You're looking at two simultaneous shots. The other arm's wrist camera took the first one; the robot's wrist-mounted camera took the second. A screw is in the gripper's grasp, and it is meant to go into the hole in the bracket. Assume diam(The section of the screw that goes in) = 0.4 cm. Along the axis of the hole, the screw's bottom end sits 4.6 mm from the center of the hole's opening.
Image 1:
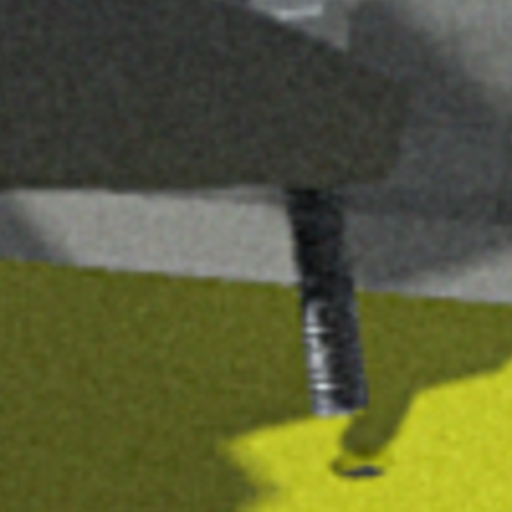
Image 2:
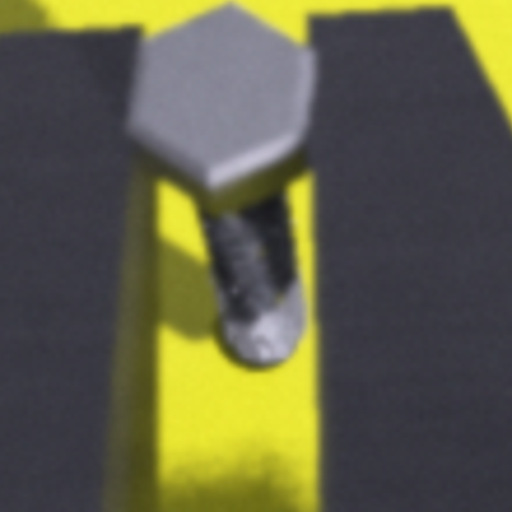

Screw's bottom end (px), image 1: (341, 408)
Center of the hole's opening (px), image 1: (361, 463)
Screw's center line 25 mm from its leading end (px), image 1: (293, 44)
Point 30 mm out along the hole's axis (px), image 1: (319, 55)
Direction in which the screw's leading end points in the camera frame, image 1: [0.10, 0.90, 0.43]
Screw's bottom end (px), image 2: (266, 322)
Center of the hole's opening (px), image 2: (256, 329)
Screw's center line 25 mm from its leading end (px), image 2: (226, 118)
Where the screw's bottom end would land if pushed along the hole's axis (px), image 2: (256, 349)
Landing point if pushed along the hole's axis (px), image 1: (347, 466)
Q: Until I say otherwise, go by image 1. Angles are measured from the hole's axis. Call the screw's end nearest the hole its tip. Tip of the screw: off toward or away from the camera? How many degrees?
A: Toward, 9°
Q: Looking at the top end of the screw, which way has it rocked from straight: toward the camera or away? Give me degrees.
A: Away from the camera, 9°
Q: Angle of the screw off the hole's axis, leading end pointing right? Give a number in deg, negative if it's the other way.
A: 1
